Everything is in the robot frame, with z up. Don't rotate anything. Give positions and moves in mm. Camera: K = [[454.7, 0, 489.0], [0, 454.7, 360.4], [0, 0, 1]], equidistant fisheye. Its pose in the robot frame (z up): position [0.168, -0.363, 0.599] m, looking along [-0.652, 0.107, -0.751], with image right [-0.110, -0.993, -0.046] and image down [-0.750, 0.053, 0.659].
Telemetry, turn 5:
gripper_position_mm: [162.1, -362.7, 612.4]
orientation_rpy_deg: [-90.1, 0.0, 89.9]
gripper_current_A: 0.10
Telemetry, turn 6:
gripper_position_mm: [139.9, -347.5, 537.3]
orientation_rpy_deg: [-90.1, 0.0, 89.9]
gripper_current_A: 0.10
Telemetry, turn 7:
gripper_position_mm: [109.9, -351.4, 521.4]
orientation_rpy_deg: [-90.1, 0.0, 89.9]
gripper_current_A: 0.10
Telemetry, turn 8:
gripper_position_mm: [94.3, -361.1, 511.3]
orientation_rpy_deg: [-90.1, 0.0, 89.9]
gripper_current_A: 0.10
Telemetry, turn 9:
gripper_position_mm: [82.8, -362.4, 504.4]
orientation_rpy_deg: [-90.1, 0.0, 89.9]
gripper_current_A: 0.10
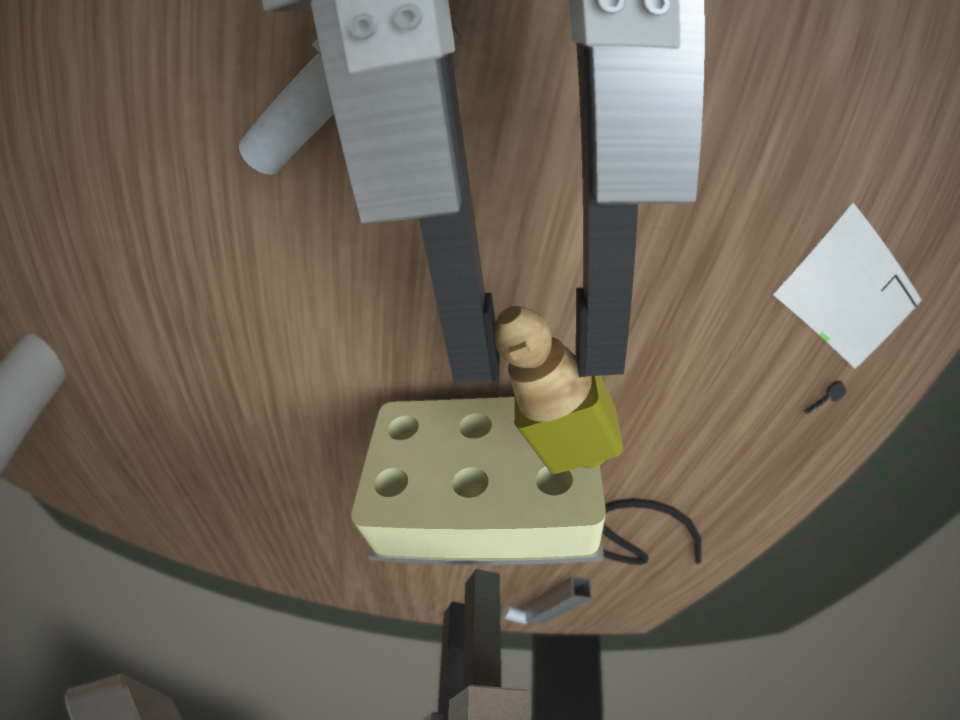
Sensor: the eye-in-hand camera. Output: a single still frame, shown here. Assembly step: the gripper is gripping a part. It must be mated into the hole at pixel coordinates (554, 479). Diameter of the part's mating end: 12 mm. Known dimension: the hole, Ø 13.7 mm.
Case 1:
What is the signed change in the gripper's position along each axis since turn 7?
[-27.1, -11.0, -17.0]

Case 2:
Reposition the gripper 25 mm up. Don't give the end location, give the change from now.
[0.0, 0.0, 25.0]
